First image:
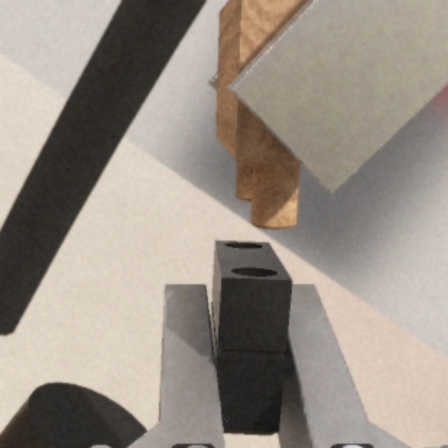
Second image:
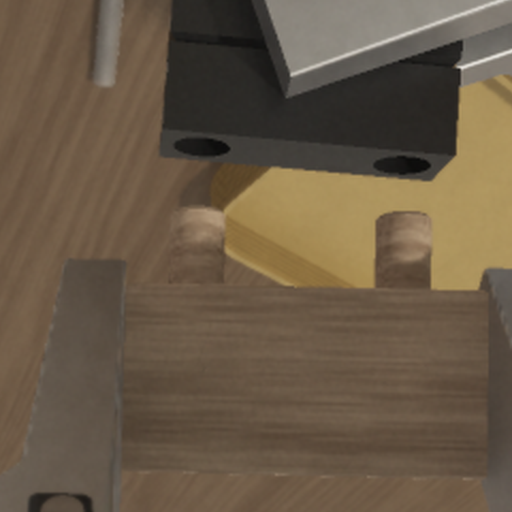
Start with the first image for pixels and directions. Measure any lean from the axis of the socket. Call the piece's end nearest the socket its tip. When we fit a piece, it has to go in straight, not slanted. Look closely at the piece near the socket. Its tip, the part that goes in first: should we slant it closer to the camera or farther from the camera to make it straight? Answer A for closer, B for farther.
A
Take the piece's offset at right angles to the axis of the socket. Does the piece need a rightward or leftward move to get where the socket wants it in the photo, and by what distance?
Leftward, 2 mm
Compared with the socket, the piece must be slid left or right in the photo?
Left
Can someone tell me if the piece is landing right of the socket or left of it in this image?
It's landing right of it.
